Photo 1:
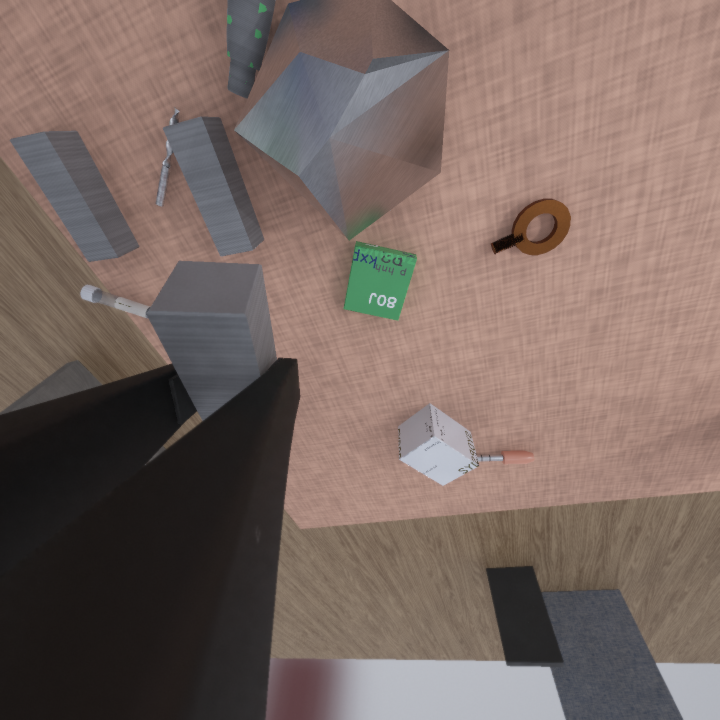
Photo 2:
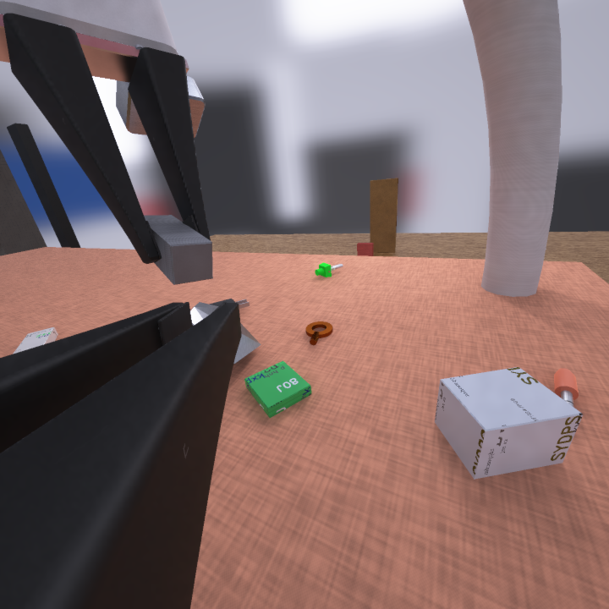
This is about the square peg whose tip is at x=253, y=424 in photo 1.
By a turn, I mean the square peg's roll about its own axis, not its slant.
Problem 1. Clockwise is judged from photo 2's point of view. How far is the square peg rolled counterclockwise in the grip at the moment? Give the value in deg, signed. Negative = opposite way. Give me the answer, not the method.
-5
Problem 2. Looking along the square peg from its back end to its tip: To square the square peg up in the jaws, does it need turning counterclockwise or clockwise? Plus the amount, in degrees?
5 deg clockwise
